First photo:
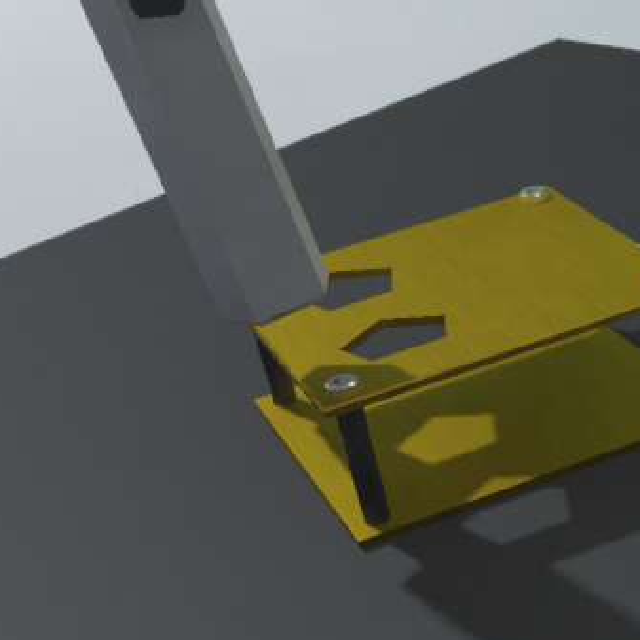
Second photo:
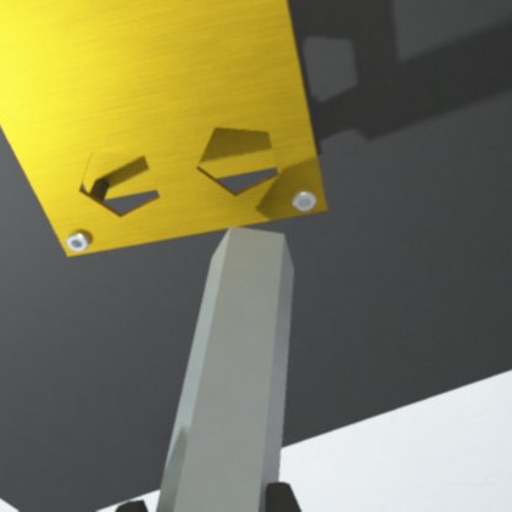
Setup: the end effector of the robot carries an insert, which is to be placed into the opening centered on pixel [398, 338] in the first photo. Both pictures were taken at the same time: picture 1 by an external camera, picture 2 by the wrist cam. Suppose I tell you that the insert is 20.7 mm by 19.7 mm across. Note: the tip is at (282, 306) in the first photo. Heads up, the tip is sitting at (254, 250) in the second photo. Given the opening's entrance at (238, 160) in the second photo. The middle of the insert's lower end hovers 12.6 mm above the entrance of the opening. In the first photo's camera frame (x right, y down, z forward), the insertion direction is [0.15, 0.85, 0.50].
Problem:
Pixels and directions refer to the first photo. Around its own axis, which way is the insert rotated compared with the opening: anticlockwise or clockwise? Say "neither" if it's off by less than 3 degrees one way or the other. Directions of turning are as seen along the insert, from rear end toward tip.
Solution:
neither

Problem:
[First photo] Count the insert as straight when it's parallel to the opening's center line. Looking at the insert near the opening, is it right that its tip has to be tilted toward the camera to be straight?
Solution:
No

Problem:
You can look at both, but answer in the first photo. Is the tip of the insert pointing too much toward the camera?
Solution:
Yes

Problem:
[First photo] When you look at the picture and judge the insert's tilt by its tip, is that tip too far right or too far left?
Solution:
The tip is too far right.

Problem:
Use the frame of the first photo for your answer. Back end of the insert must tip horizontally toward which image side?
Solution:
Right

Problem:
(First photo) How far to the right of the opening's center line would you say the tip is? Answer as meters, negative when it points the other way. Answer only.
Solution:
-0.0186

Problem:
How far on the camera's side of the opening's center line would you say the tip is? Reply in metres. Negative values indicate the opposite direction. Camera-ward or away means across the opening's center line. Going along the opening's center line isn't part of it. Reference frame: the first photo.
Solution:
0.0038

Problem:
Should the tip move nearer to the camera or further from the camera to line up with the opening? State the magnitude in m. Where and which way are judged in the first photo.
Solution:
Further, 0.0038 m
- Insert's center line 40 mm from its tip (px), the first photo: (189, 90)
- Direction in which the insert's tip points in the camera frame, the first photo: [0.30, 0.86, 0.41]
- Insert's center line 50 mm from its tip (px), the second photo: (223, 466)
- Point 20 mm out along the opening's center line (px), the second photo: (236, 208)
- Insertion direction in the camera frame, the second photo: [-0.01, -0.50, 0.87]
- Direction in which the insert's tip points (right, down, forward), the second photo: [0.11, -0.61, 0.78]
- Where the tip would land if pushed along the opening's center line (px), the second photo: (254, 219)
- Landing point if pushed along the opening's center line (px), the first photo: (300, 369)

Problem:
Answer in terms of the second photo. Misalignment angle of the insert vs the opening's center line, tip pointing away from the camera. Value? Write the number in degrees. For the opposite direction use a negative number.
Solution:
-8

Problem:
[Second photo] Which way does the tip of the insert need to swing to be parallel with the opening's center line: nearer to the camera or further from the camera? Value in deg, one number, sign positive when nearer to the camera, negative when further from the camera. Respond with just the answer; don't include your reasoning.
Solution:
-8
